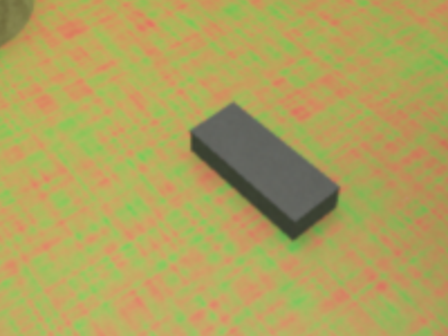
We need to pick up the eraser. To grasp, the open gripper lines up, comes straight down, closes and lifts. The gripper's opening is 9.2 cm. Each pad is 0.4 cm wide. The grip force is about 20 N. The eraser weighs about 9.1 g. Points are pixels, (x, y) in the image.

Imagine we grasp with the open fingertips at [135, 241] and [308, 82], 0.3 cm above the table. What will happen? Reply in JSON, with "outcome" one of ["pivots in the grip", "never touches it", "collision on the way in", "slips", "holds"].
{"outcome": "holds"}
